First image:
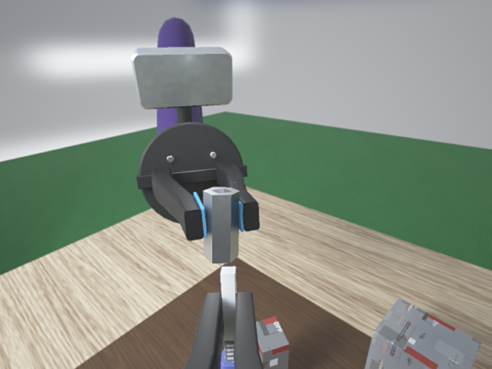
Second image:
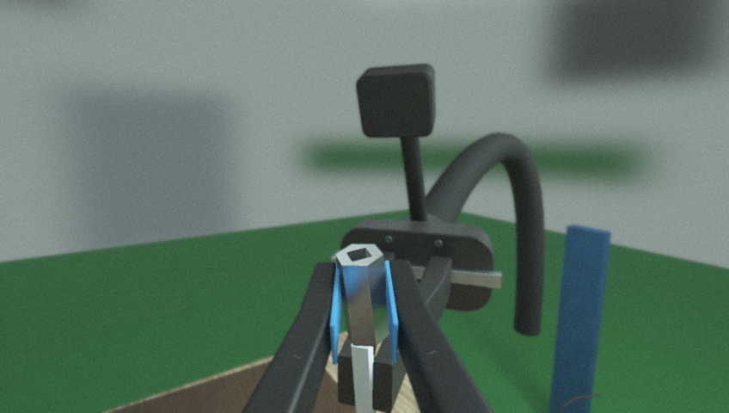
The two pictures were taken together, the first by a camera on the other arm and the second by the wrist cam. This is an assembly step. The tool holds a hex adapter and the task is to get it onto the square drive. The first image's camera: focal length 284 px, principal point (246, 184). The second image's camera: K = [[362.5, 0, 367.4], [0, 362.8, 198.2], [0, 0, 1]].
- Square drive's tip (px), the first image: (228, 270)
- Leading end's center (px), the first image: (221, 256)
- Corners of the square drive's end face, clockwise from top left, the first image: (221, 266), (235, 266), (235, 273), (220, 274)
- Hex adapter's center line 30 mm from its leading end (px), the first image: (221, 192)
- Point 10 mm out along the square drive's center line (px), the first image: (227, 249)
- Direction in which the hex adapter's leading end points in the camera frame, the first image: [-0.03, 0.98, 0.22]
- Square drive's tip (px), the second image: (361, 341)
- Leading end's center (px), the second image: (368, 332)
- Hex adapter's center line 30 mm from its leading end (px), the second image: (359, 255)
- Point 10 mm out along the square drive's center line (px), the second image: (360, 318)
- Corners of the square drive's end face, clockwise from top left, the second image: (355, 333), (372, 336), (368, 349), (350, 346)
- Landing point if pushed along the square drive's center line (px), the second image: (368, 345)
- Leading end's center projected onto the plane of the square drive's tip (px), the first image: (221, 268)

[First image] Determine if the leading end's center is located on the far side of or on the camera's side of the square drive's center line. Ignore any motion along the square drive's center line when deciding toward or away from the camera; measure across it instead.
Far side

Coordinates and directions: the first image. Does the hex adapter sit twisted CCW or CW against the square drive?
It sits twisted 35° CCW.

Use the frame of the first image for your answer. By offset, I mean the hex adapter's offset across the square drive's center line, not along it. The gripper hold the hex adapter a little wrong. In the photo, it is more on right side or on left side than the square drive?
Left side

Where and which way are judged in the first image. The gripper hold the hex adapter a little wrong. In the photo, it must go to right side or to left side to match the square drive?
Right side

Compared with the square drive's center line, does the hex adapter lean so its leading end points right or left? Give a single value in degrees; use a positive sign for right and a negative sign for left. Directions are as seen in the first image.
-3

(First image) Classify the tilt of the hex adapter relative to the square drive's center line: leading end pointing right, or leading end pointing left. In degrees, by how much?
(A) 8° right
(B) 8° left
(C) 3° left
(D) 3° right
C
